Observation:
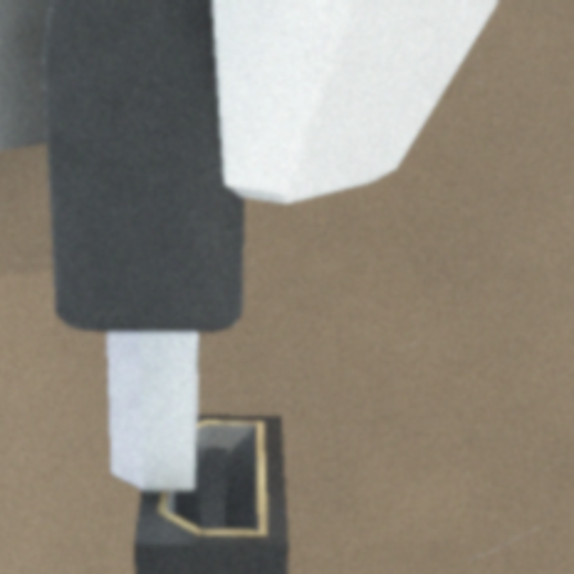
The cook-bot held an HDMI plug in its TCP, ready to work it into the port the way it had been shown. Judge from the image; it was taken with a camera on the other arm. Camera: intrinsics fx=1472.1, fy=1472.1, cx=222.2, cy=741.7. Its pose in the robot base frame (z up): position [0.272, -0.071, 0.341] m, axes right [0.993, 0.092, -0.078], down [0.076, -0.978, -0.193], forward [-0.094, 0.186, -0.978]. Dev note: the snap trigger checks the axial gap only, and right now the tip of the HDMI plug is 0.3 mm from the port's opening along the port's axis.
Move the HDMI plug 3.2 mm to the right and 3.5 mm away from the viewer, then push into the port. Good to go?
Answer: No. That move goes the wrong way. Move the HDMI plug 3.2 mm to the right and 3.5 mm toward the viewer. Then guide it straight in.

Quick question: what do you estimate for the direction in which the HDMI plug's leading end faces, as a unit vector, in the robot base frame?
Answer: [0.00, -0.72, -0.69]

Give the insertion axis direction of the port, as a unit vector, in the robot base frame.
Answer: [0.00, -0.71, -0.71]

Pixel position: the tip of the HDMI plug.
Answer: [156, 443]

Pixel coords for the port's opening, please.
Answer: [214, 474]

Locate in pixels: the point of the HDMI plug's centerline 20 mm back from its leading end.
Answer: [151, 63]

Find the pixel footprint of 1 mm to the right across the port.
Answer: 18.0

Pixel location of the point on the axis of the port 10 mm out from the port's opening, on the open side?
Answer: [215, 294]

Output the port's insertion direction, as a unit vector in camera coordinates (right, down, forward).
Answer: [-0.01, 0.83, 0.56]

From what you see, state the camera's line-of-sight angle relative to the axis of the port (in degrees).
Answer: 66°

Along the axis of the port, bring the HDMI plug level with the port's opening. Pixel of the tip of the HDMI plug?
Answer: [156, 448]

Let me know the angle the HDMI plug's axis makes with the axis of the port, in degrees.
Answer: 1°
